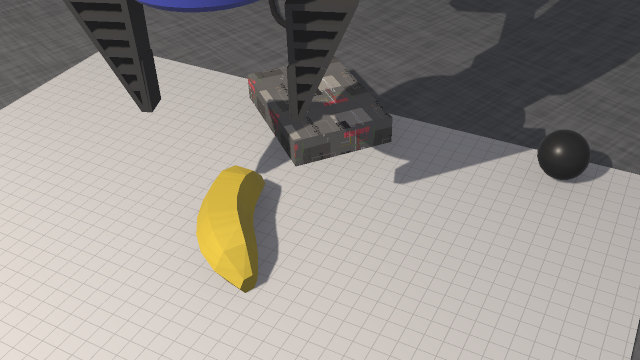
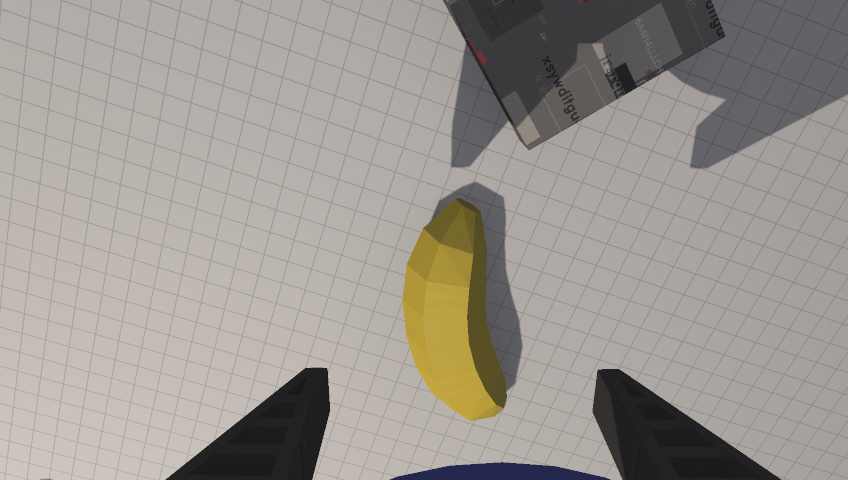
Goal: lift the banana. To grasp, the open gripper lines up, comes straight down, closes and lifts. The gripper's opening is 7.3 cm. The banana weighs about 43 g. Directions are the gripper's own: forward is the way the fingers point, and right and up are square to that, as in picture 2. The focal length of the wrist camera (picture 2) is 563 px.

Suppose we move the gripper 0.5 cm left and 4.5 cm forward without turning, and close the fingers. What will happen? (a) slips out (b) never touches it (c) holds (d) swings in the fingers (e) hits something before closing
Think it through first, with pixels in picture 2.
Open fingertips: (336, 315) and (545, 316)
Their height above the table: 3.0 cm
Way in: clear.
Between the pads: nothing. They close 0.2 cm short of it.
Answer: b

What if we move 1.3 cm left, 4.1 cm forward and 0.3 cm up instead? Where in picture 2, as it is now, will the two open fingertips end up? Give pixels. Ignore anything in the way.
(308, 312) and (522, 313)

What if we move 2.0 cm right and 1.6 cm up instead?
(400, 336) and (676, 338)

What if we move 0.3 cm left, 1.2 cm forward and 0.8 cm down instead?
(327, 389) and (571, 390)

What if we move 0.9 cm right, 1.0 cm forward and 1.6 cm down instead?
(368, 414) and (611, 416)
